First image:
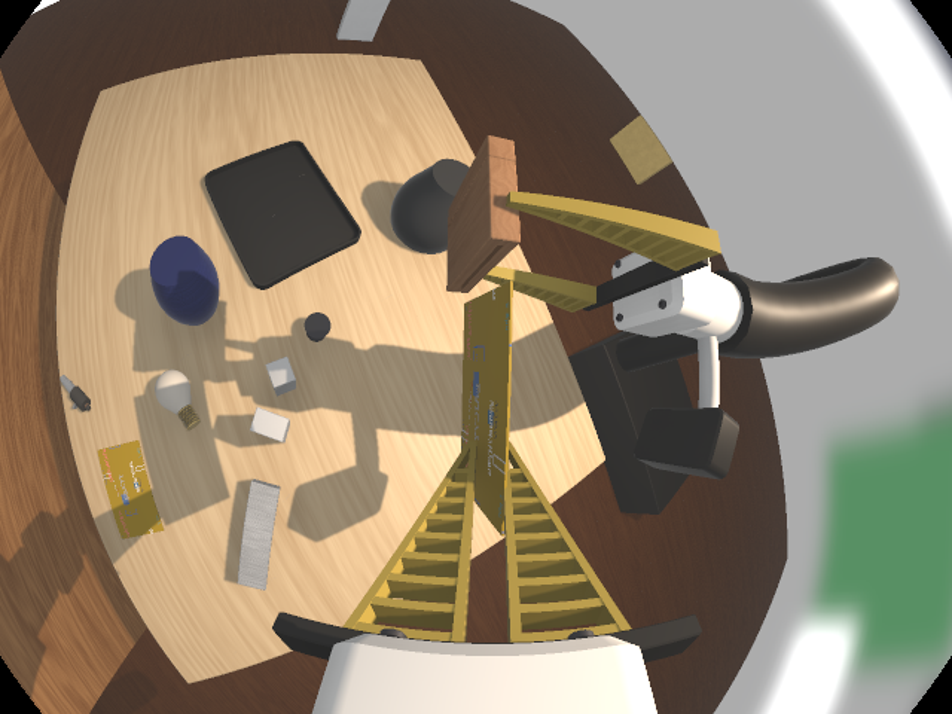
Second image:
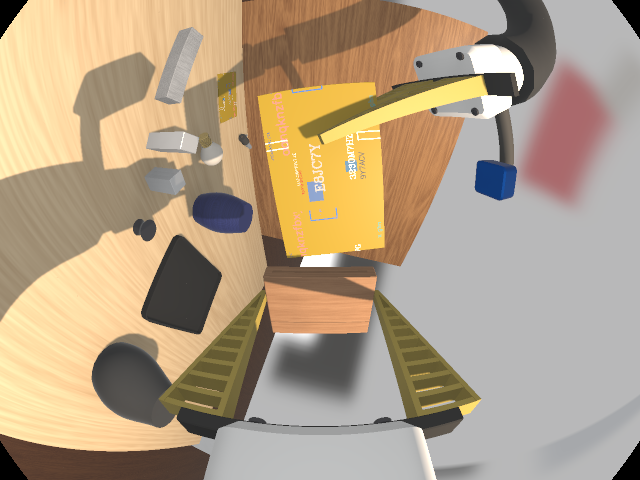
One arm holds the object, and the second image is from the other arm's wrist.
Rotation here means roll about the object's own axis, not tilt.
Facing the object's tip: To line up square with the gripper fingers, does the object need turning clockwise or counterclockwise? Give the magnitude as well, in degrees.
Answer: clockwise, 20°
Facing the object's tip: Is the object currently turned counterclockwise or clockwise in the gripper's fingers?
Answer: counterclockwise
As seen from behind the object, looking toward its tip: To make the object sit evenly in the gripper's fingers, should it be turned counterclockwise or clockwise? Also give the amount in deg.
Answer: counterclockwise, 20°
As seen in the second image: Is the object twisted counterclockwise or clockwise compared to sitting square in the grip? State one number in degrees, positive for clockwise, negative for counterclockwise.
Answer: 20
